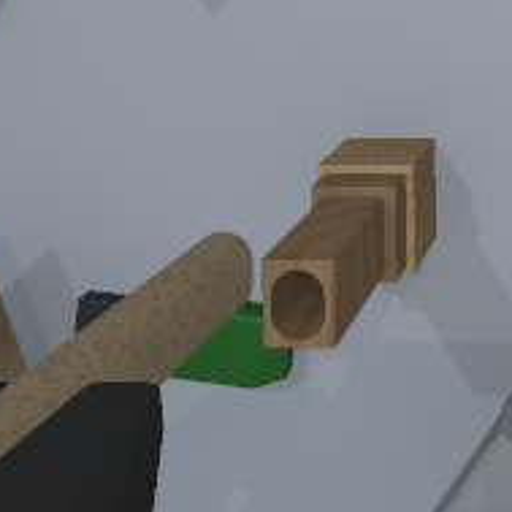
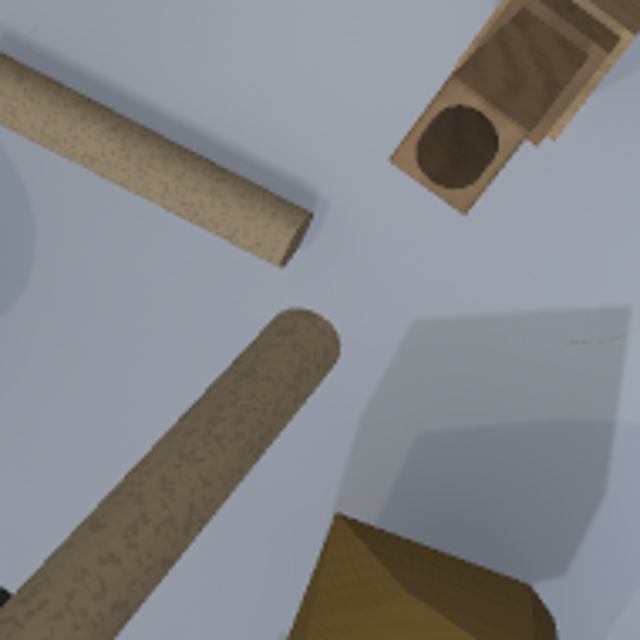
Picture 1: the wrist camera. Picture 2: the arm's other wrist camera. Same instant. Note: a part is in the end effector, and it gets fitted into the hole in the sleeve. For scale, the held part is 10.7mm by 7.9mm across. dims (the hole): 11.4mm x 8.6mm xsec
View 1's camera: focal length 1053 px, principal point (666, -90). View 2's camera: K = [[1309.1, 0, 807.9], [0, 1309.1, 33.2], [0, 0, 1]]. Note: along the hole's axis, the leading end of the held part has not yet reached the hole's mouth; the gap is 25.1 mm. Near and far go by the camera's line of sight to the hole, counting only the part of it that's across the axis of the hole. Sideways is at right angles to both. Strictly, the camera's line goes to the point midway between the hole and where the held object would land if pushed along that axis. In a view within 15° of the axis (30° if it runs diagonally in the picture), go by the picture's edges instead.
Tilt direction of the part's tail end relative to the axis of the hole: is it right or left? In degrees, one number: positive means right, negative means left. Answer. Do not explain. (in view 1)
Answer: 0

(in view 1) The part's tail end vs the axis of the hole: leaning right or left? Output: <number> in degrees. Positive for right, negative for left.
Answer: 0

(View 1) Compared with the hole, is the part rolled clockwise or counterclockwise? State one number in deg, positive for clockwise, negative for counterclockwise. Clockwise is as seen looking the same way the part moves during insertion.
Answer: 0

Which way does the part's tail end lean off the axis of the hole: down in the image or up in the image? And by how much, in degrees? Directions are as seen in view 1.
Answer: Up, 3°

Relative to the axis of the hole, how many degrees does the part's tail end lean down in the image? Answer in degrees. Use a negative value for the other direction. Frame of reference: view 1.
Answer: -3

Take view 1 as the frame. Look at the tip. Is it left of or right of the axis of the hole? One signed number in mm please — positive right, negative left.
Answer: -1

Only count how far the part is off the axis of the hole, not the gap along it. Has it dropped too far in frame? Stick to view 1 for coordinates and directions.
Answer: No

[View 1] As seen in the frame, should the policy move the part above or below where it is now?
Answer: Below

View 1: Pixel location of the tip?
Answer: (223, 271)

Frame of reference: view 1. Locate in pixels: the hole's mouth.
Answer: (297, 305)

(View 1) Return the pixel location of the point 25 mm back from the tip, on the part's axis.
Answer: (126, 355)

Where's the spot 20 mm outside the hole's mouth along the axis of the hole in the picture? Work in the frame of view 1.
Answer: (246, 368)

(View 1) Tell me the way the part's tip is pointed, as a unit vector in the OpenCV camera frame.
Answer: [0.00, -0.02, 1.00]

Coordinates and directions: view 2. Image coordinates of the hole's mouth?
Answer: (456, 147)

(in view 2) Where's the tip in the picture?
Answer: (297, 350)

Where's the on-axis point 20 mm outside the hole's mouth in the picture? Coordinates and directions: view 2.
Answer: (391, 219)

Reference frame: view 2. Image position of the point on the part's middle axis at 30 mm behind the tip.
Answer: (123, 550)

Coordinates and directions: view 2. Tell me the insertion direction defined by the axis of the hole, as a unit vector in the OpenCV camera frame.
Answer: [0.08, -0.29, 0.95]

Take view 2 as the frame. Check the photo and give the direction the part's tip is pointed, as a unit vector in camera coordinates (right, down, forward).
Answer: [0.11, -0.32, 0.94]

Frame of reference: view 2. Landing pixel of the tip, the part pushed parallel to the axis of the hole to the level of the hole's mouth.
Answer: (391, 243)

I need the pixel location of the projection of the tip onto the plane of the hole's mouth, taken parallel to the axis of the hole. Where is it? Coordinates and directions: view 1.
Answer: (291, 206)
